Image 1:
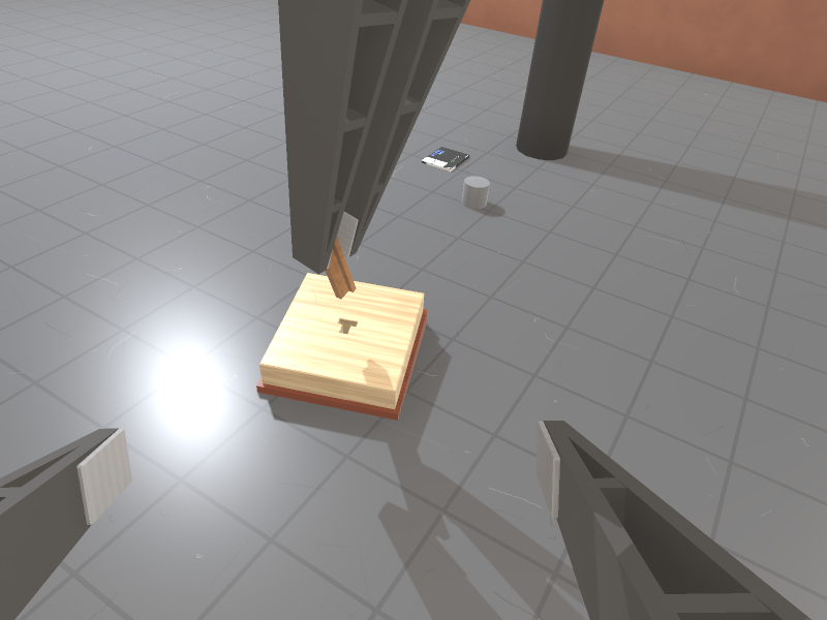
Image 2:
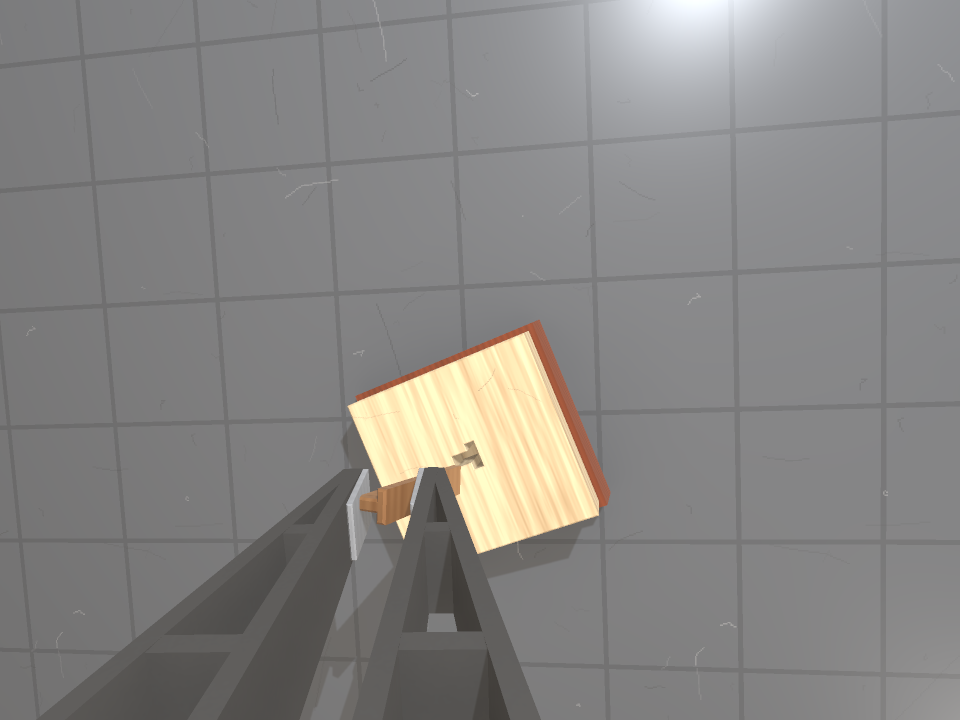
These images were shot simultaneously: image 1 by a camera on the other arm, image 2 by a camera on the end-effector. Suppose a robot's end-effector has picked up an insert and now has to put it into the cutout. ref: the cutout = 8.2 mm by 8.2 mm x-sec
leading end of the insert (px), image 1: (344, 293)
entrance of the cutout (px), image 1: (346, 326)
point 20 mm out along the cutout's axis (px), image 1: (344, 292)
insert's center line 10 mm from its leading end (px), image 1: (337, 276)
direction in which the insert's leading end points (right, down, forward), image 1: [0.18, 0.64, 0.74]
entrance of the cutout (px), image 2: (465, 458)
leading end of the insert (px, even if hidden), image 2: (448, 478)
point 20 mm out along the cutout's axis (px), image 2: (448, 479)
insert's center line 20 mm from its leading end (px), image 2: (410, 491)
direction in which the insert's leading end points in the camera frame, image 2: [0.41, 0.03, 0.91]
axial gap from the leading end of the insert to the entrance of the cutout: 19.6 mm
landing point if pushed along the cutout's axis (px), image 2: (465, 457)
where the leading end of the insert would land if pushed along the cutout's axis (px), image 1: (345, 326)

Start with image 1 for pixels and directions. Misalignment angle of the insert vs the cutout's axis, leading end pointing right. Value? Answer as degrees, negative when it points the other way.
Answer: 14

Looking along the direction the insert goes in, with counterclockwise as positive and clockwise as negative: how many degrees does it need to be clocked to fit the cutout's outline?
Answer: 22°

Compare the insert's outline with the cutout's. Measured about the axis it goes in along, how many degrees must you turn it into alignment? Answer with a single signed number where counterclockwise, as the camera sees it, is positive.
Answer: +22 degrees

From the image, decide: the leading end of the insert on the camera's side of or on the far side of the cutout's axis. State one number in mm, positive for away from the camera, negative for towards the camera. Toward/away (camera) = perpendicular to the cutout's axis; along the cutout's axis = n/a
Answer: 0.0

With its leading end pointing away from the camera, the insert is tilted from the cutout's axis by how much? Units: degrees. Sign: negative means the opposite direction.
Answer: 4

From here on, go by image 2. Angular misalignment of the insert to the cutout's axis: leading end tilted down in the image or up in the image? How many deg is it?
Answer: 8° down
